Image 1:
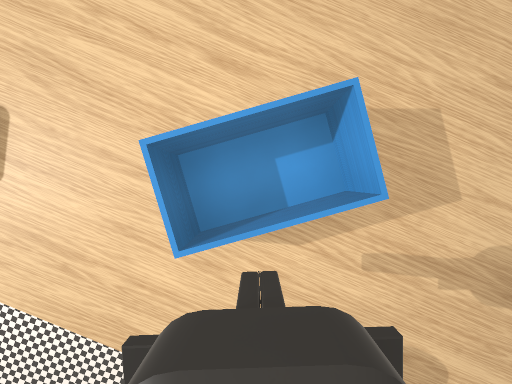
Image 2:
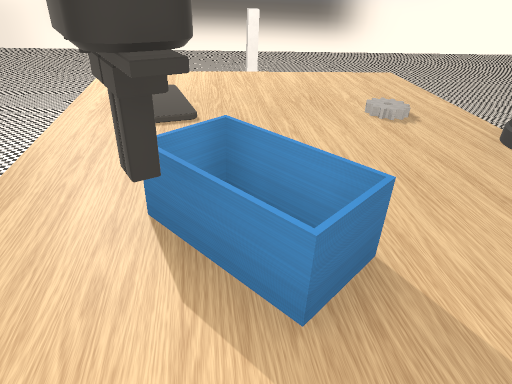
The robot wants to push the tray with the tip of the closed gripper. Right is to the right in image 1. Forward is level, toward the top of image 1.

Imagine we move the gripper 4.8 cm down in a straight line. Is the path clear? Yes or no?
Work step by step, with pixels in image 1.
Path of the gripper's tip: [259, 282] to [258, 256]
Height above the table: 6.6 cm to 1.7 cm
Nothing is in the way.
Answer: Yes
